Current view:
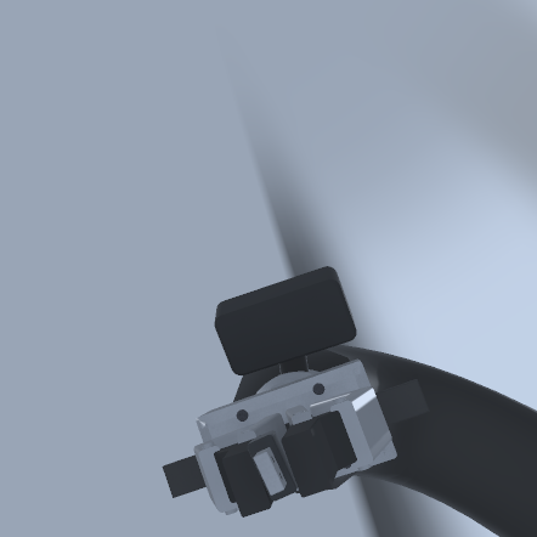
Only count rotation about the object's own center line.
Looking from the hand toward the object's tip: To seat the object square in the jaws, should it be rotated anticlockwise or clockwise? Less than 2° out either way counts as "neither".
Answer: Anticlockwise

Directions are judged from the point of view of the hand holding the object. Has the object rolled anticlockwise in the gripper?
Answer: No
